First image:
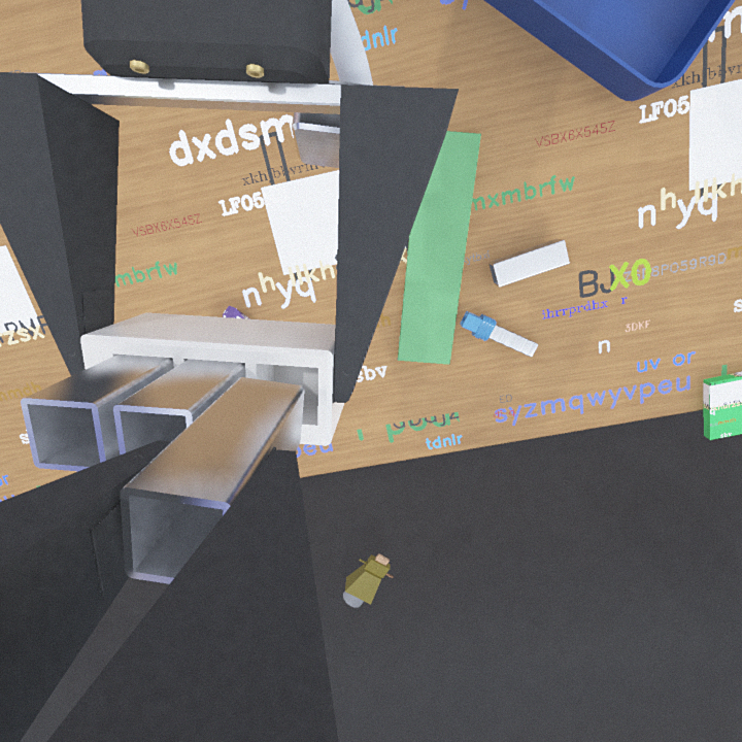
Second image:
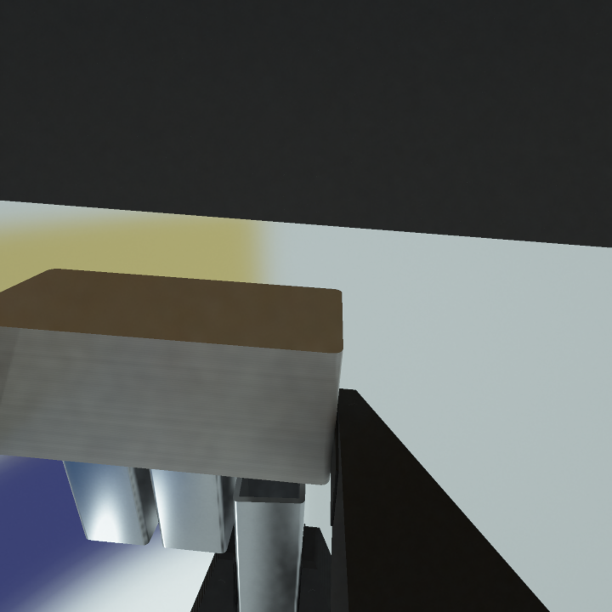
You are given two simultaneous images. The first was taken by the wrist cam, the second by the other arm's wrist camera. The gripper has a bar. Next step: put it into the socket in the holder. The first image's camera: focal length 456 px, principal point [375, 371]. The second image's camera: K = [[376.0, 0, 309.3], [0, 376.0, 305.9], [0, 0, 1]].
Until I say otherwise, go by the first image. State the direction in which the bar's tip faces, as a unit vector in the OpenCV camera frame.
[0.07, -0.32, 0.95]
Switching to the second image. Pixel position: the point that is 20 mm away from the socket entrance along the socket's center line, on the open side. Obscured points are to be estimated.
[277, 487]
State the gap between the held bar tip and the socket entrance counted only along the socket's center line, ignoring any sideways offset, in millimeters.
14.1 mm
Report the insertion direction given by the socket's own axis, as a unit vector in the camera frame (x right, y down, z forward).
[0.05, -0.91, -0.42]
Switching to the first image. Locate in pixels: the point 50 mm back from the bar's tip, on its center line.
[196, 513]
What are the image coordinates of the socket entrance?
[287, 395]
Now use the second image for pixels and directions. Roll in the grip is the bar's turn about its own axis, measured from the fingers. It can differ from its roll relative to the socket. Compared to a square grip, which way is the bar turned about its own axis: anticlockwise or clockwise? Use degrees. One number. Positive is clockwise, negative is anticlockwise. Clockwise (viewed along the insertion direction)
4.4
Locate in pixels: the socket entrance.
[278, 437]
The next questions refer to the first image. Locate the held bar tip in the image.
[269, 412]
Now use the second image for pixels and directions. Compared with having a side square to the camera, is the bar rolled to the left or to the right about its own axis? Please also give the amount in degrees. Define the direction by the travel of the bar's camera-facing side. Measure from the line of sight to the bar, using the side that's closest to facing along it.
Left, 4.2°
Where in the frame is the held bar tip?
[271, 472]
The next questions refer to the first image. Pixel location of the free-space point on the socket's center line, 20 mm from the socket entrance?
[270, 420]
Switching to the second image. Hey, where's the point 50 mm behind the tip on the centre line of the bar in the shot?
[270, 574]
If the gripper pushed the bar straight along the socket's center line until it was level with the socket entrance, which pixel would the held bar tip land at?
[272, 436]
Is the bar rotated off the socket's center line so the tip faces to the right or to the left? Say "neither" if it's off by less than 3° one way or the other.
neither
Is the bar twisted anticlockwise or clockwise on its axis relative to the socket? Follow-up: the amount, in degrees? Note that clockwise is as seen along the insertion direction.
Clockwise, 4.4°
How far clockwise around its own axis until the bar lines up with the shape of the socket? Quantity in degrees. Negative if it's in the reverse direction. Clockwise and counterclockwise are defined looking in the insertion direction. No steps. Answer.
-4.4
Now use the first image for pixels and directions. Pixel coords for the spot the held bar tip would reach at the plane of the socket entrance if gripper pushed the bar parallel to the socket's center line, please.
[282, 395]
